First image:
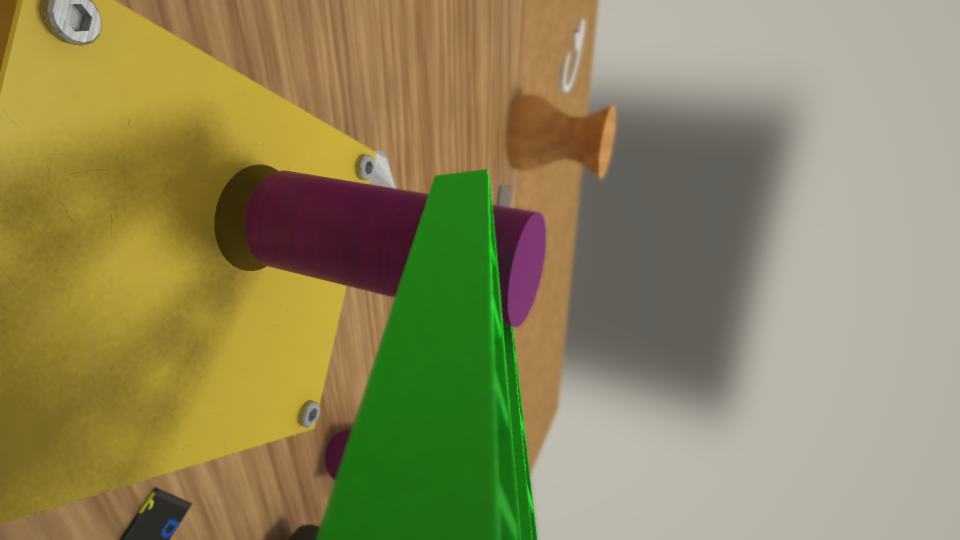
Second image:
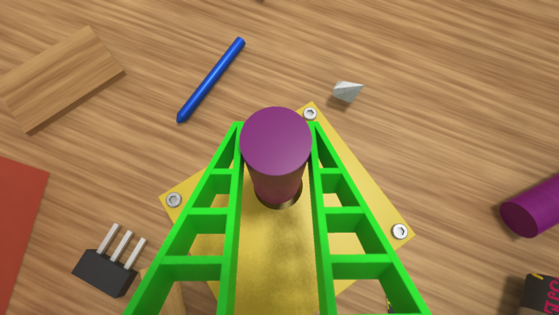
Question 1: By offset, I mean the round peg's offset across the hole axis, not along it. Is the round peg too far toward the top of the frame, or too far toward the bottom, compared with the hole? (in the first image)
Too far toward the top

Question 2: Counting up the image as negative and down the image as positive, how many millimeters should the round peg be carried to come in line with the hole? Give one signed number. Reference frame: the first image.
+1 mm
